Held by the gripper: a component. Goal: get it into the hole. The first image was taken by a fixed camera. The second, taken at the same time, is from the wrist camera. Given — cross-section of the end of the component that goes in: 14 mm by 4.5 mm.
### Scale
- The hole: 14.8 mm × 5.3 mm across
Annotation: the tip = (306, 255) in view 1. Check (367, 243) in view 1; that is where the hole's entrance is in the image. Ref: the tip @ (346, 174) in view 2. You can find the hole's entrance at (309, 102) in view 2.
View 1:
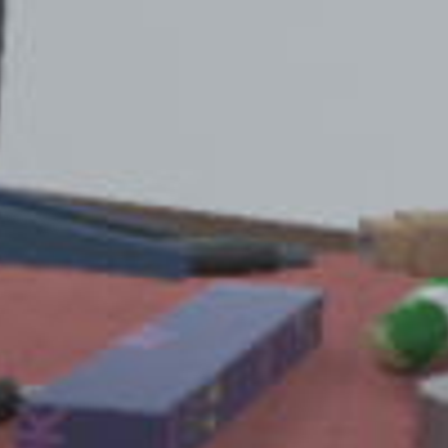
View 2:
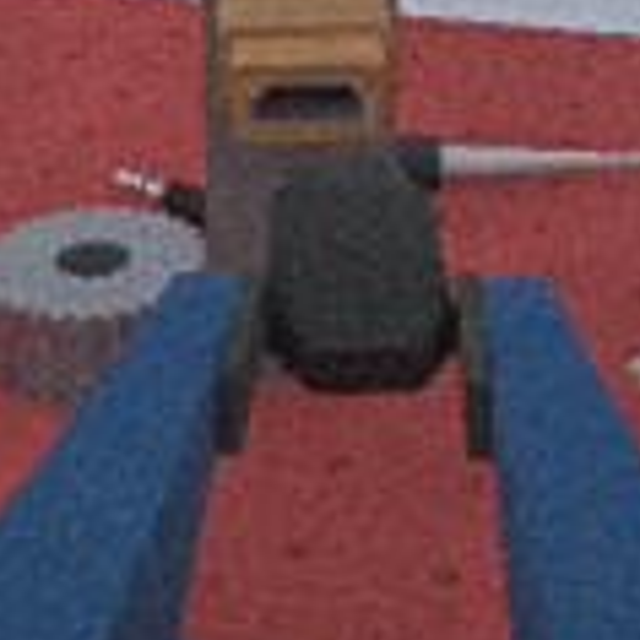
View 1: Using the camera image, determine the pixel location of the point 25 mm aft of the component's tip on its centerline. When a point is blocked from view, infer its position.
(207, 257)
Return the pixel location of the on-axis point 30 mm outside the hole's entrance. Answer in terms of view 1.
(251, 244)
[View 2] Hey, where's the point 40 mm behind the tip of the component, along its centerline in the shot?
(364, 360)
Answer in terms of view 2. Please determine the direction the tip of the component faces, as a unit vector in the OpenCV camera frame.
[-0.02, -0.33, 0.94]
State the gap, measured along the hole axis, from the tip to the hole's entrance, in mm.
17 mm
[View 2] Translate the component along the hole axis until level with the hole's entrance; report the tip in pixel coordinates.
(338, 119)
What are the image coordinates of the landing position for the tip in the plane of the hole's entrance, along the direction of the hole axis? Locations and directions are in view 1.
(370, 255)
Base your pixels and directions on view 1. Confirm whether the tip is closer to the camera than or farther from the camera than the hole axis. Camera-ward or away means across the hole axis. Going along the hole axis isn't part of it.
Closer
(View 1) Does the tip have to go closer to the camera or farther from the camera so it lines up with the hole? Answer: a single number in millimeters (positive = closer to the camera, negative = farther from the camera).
-3
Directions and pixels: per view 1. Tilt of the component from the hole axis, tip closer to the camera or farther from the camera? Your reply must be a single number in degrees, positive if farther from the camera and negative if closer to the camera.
-1
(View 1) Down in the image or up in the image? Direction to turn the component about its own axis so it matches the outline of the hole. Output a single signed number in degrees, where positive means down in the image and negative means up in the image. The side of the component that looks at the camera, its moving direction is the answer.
0
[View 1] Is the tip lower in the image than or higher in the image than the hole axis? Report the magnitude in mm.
Lower, 3 mm
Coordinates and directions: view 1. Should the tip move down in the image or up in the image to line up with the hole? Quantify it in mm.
Up, 3 mm
